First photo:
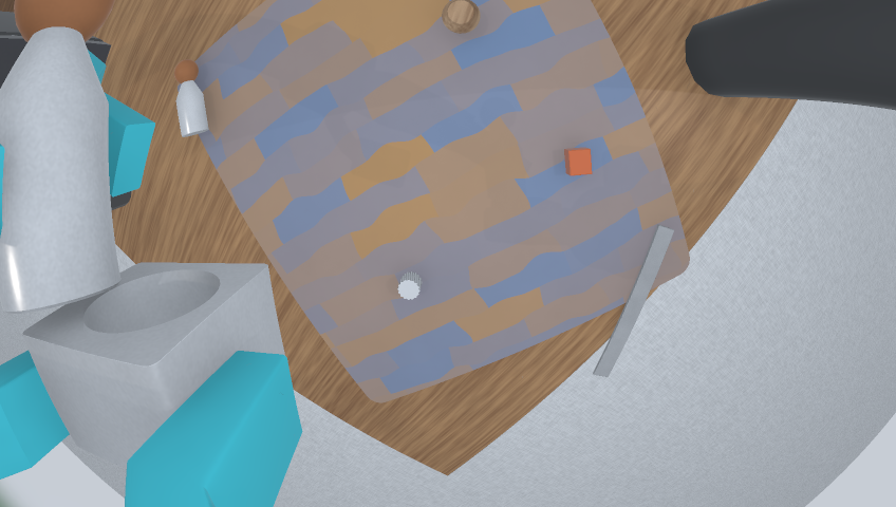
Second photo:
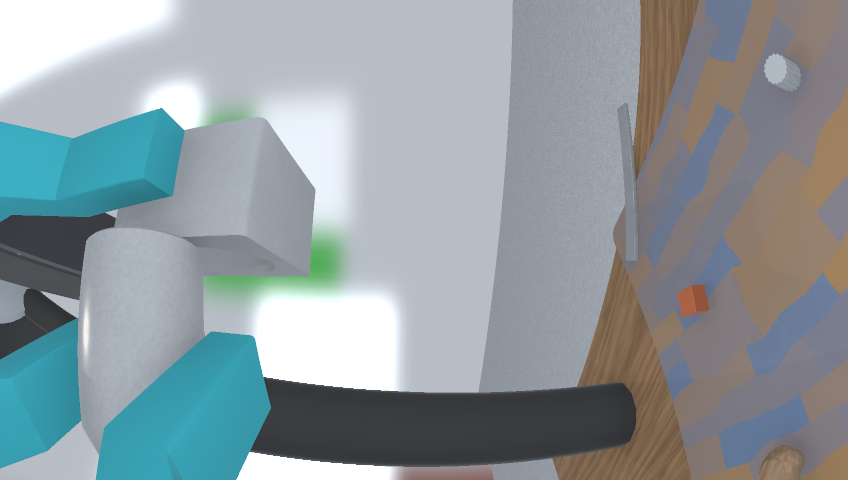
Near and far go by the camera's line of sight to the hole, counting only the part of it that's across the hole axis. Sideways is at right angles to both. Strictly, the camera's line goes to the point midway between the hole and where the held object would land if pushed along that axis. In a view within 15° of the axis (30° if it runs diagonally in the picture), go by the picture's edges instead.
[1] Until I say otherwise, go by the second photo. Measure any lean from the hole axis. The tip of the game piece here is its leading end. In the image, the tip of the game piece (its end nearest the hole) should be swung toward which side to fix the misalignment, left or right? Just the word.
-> right

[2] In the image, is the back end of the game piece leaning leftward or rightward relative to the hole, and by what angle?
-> Rightward, 4.2°

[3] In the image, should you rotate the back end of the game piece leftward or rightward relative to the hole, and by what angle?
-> Leftward, 4.2°

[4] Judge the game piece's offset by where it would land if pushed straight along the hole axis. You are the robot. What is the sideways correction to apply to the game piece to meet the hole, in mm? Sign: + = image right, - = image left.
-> +18 mm

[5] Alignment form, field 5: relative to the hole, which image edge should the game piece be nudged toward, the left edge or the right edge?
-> Right edge

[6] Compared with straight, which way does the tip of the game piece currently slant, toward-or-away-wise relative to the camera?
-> Away from the camera

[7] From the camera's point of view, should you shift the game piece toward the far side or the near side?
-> The far side
